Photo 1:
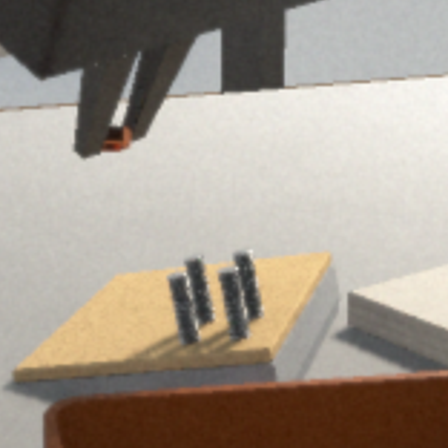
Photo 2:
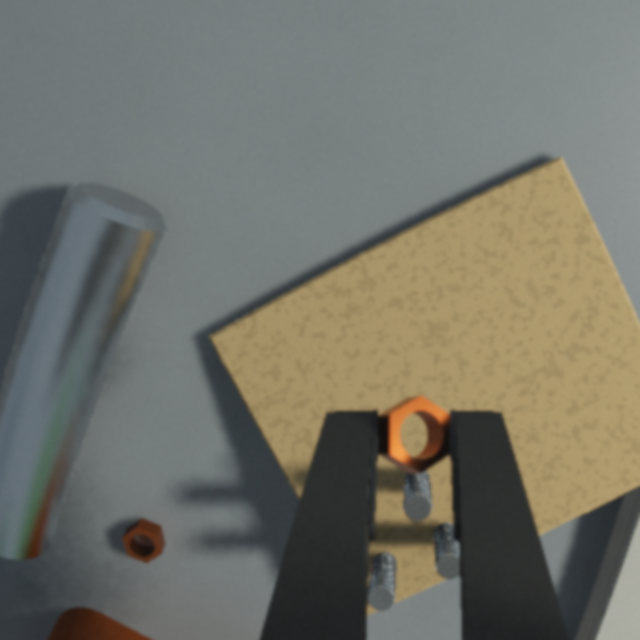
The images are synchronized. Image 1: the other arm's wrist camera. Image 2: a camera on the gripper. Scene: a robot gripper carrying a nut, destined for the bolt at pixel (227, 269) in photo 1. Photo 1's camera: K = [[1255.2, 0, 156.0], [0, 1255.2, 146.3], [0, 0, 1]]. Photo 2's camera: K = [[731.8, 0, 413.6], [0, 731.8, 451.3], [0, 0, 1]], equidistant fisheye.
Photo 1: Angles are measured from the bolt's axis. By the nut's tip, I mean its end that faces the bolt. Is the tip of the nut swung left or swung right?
It's swung left.
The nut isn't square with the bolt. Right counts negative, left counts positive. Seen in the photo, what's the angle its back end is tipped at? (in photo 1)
-10°
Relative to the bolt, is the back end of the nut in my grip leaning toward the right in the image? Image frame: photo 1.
Yes
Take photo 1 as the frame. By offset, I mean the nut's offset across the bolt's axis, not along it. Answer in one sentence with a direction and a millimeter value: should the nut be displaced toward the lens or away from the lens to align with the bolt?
It should be displaced 35.2 mm toward the lens.
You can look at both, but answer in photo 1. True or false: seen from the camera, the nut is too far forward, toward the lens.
False
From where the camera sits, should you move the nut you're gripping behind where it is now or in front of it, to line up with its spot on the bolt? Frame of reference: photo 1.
In front
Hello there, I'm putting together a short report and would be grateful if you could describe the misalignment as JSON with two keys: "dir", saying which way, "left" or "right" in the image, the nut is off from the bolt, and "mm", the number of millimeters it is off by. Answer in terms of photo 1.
{"dir": "left", "mm": 24.6}
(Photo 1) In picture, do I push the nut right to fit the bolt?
Yes
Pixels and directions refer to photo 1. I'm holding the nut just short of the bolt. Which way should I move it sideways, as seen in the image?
Right.
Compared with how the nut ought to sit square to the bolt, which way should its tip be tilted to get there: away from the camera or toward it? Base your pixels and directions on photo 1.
Away from the camera
